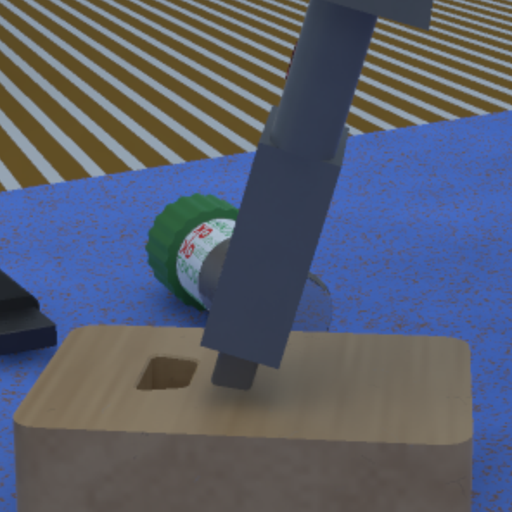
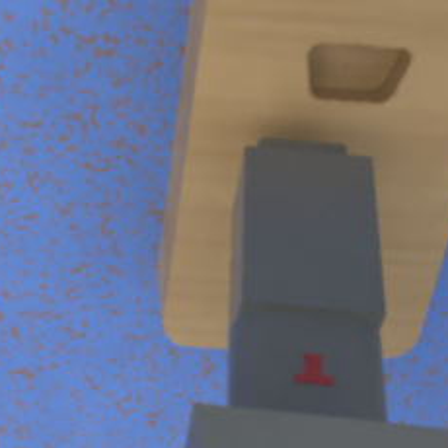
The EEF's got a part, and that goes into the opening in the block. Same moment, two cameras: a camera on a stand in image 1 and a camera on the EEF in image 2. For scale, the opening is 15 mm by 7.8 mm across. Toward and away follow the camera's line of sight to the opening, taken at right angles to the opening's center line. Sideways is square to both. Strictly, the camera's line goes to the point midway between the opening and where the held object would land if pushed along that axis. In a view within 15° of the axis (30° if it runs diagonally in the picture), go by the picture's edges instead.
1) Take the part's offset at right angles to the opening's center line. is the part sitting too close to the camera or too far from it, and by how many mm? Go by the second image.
too far from the camera, 4.6 mm
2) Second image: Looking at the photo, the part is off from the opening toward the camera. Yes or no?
No
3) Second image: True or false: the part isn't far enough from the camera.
False
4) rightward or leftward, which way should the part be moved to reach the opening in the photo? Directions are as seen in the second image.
rightward
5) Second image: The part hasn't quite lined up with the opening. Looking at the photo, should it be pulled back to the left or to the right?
It should be pulled back to the right.
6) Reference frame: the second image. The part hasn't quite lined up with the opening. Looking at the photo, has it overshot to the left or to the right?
It has overshot to the left.
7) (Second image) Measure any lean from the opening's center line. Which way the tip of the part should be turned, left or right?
It should be turned to the left.
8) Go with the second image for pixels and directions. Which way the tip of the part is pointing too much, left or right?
It points too much to the right.
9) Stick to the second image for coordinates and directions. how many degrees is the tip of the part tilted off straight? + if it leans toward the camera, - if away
+10°
